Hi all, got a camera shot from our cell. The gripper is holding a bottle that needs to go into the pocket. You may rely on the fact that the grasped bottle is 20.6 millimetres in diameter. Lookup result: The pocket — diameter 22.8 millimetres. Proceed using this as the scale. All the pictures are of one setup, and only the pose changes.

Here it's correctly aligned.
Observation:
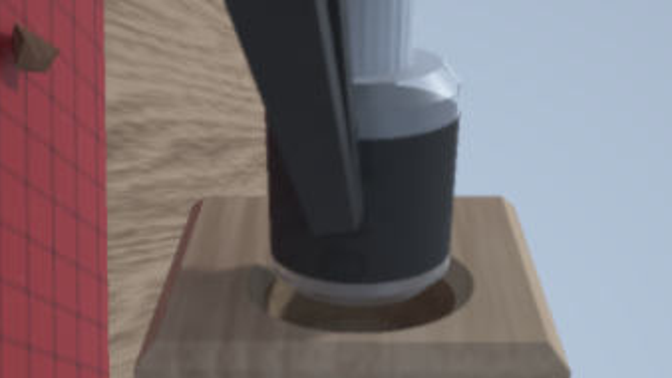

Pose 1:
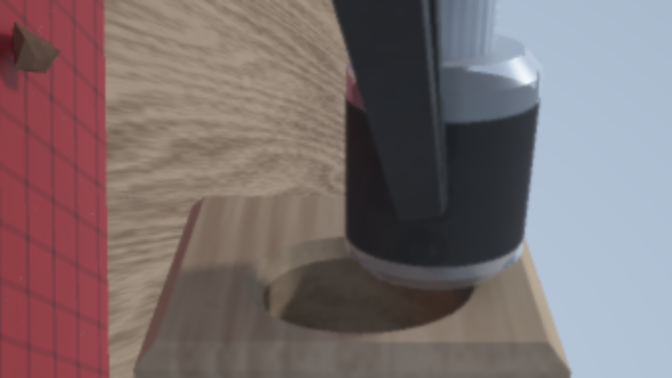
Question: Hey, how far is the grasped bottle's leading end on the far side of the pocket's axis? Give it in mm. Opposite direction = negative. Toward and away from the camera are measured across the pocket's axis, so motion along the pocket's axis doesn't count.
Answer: 2.9
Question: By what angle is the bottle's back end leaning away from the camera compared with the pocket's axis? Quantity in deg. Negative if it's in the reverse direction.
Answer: 0
